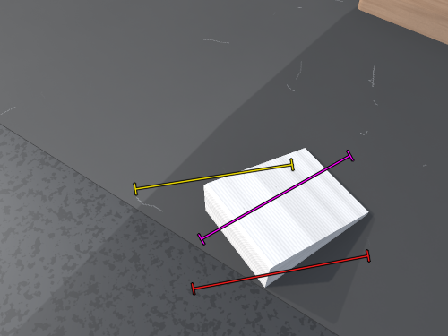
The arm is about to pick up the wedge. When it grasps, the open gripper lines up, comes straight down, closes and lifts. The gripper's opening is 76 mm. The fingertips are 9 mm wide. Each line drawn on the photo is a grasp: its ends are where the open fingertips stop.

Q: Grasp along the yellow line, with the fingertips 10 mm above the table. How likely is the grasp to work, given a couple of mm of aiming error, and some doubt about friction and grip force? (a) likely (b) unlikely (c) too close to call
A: b
